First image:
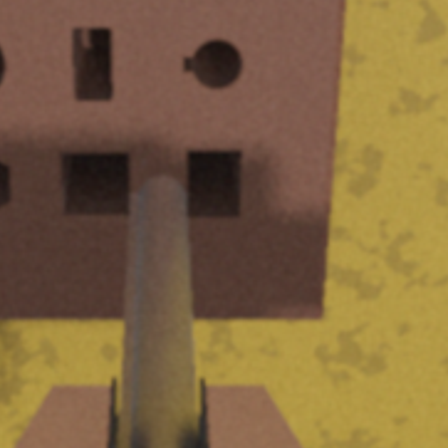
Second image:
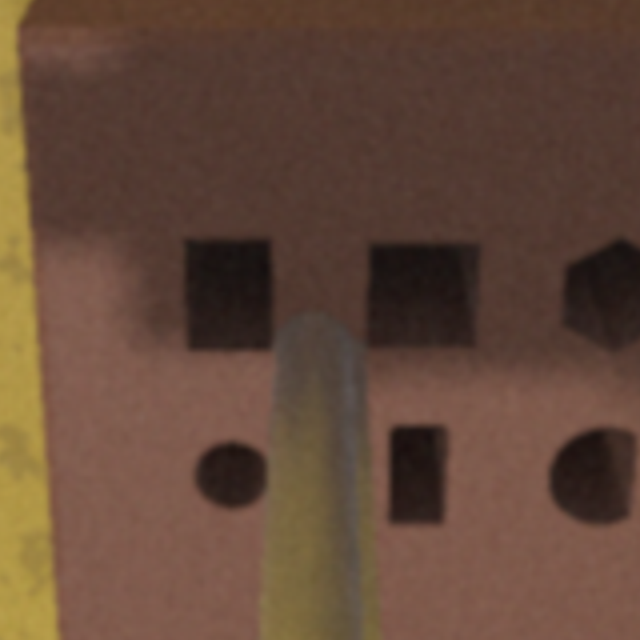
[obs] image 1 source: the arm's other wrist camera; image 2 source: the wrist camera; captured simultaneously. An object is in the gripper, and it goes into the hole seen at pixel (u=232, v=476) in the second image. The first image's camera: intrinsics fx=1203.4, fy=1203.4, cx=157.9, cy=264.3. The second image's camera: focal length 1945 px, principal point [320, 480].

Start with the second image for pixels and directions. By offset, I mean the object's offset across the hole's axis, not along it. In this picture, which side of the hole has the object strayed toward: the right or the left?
It has strayed toward the right.
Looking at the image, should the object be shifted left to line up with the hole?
Yes
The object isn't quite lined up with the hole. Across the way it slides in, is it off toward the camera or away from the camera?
toward
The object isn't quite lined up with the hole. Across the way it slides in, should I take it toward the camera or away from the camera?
away
